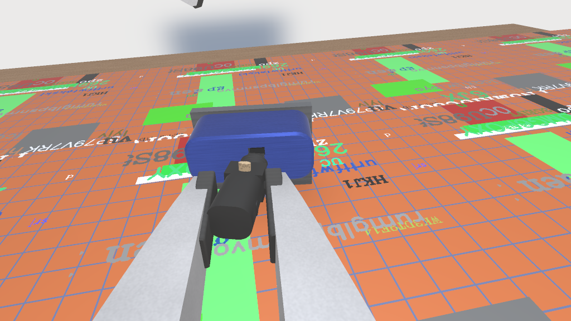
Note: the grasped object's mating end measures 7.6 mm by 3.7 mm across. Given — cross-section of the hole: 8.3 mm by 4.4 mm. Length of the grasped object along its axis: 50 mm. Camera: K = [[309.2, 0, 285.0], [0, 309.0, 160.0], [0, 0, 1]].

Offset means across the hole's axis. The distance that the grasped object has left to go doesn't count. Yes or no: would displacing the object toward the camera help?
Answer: No
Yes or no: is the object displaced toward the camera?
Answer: Yes
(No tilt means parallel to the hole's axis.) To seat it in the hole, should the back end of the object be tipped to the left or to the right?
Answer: right
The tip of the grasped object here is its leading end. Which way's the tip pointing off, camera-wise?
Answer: Away from the camera.
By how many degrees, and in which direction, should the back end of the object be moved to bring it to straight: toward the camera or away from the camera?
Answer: 5°, away from the camera
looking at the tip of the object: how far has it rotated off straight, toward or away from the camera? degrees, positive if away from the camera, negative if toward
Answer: +5°
